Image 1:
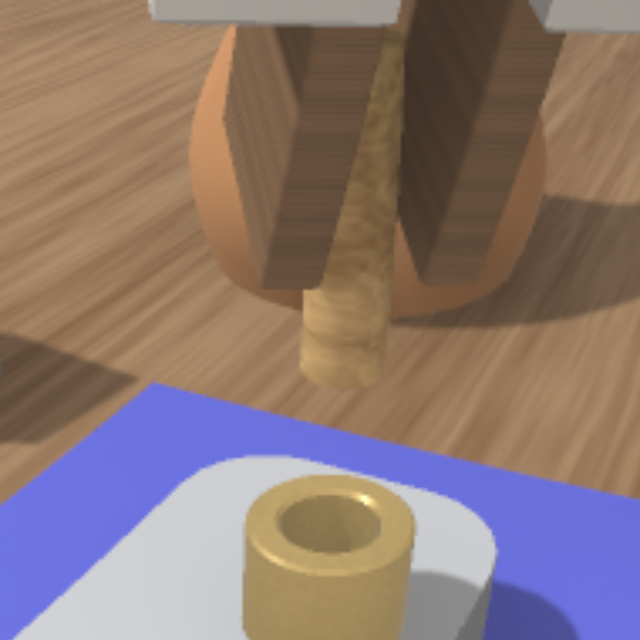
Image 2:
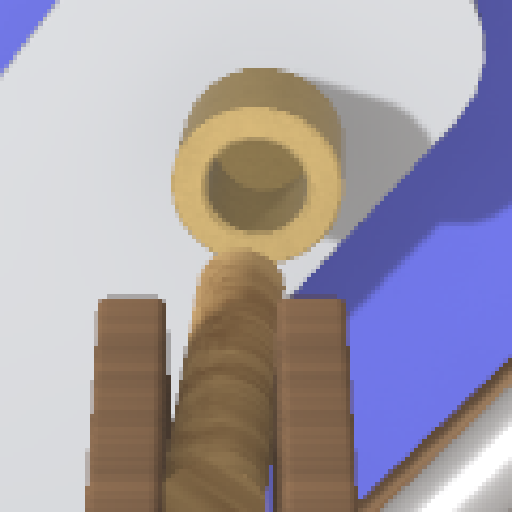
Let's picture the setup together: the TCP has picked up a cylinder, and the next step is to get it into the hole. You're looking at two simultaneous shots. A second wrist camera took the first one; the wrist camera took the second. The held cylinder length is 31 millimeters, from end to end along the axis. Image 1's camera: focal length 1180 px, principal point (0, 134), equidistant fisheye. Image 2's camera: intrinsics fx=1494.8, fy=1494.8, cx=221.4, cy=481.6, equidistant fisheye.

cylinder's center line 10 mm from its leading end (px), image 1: (349, 268)
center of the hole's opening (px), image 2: (256, 189)
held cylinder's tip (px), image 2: (241, 287)
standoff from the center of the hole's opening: 18.4 mm
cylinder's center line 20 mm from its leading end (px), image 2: (224, 418)
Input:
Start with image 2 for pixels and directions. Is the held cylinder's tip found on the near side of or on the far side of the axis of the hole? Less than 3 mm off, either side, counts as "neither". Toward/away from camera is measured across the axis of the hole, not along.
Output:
neither
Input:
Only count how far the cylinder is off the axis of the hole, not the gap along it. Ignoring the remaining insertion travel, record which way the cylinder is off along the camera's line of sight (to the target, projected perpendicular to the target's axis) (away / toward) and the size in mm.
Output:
Away, 1.8 mm
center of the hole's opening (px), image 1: (330, 519)
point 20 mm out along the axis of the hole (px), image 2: (242, 277)
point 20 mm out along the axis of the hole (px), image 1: (340, 341)
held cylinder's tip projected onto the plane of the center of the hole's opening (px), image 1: (332, 530)
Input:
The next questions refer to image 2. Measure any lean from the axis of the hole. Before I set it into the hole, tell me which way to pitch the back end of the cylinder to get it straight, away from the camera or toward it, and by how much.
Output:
Toward the camera by 4.2°
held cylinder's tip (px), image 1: (342, 366)
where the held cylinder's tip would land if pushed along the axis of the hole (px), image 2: (254, 205)
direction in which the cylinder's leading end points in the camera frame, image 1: [0.08, 0.93, 0.36]
